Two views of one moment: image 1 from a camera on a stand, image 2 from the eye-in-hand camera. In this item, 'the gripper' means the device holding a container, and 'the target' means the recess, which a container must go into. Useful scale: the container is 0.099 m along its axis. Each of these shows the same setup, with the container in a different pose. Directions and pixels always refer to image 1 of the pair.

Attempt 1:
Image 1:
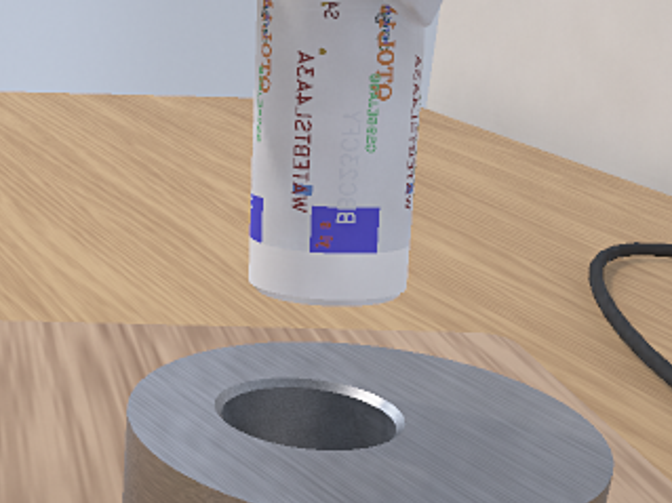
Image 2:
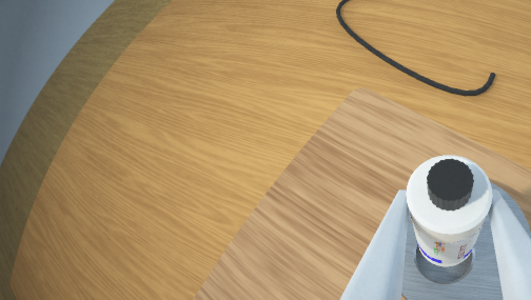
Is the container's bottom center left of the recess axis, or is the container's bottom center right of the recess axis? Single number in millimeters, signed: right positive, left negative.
0.8

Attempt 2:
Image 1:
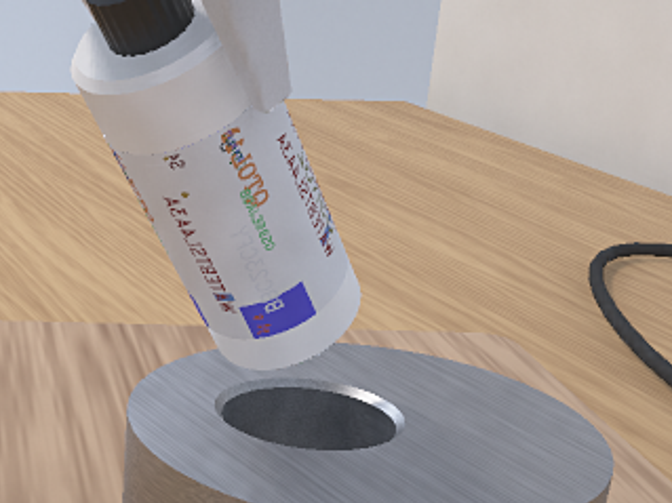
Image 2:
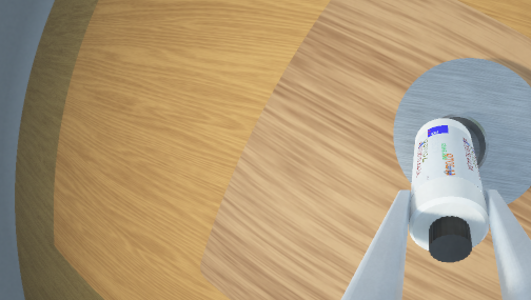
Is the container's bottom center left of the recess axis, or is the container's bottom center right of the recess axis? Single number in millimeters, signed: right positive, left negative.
-7.8

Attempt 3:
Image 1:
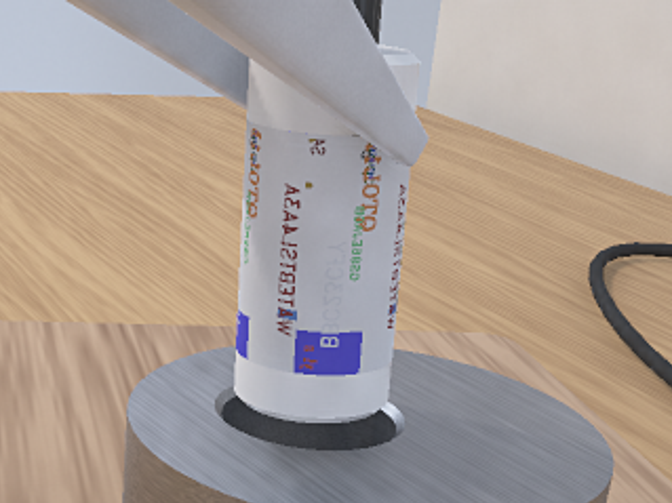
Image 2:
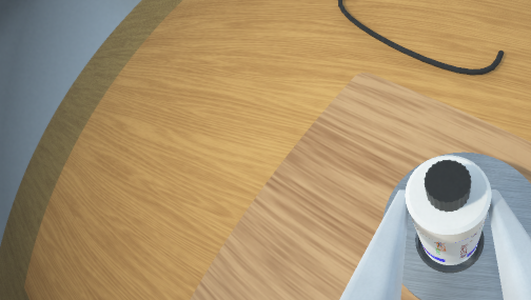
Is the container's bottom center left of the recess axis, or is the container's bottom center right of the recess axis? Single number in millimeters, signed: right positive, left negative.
-0.2

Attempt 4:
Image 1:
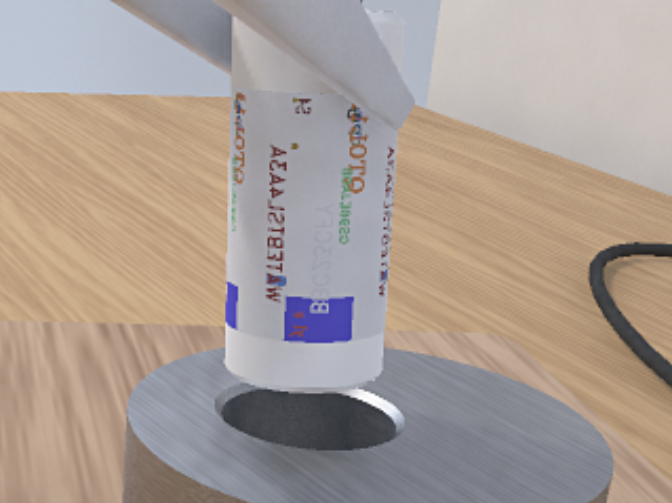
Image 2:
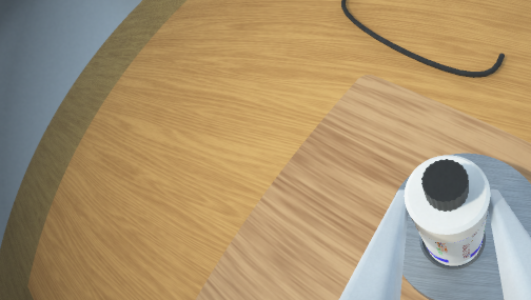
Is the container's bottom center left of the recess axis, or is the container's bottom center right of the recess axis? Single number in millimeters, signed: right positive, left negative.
-2.9

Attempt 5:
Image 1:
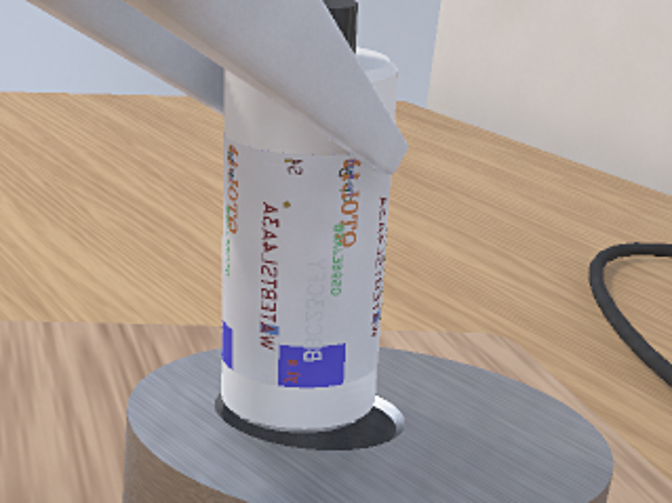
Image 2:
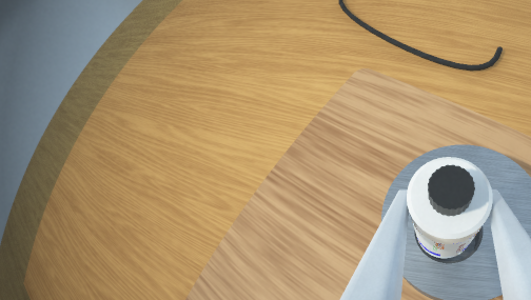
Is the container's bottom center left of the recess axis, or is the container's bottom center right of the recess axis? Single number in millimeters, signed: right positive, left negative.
-3.4
